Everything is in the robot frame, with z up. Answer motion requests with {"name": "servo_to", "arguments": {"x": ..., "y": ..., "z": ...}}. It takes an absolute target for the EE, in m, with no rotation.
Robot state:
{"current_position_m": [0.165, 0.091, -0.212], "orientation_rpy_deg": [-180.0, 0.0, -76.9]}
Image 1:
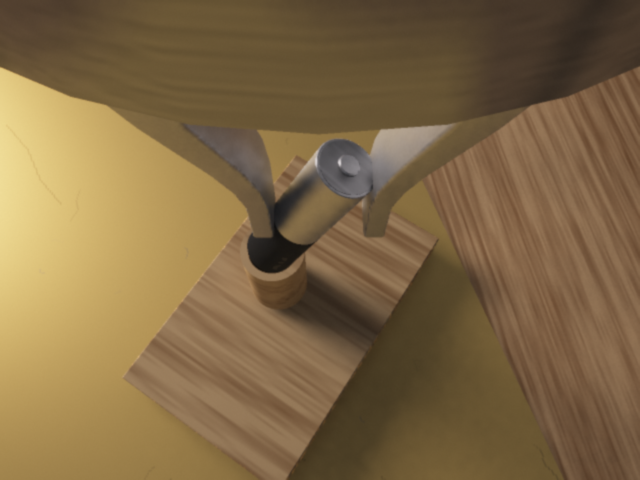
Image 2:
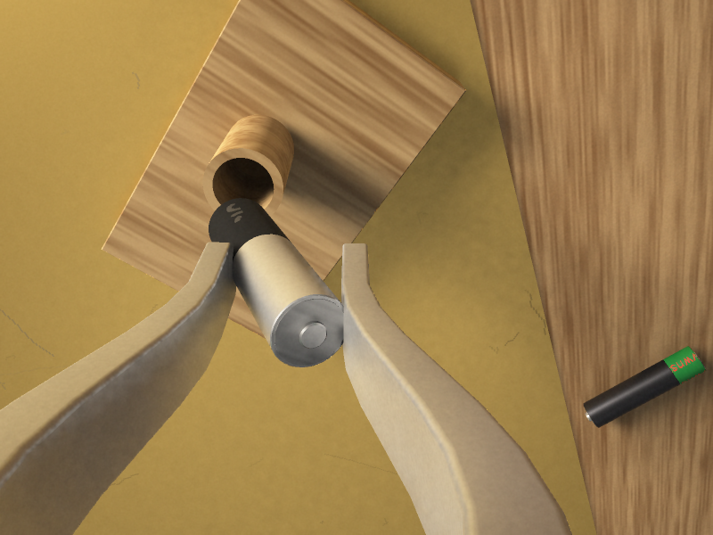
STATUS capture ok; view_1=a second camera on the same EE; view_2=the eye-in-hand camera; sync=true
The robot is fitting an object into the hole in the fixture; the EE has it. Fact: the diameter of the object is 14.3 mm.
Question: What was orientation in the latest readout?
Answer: [-180.0, 0.0, -76.9]

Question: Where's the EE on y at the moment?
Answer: 0.091 m

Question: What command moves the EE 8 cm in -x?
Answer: {"name": "servo_to", "arguments": {"x": 0.085, "y": 0.091, "z": -0.212}}
